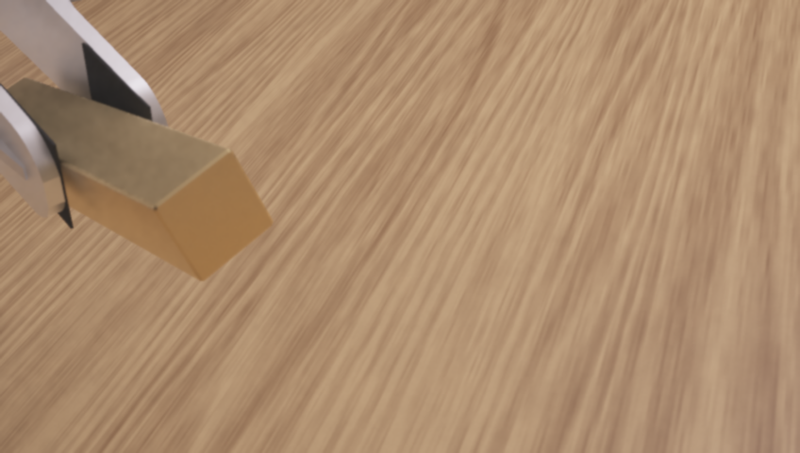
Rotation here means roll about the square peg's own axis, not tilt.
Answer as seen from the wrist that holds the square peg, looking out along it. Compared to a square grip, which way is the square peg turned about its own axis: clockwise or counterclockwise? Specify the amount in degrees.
clockwise, 14°
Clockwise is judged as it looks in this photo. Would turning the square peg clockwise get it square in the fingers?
yes
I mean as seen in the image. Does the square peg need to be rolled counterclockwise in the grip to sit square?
no
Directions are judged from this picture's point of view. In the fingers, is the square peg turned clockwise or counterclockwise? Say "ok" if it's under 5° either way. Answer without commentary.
counterclockwise
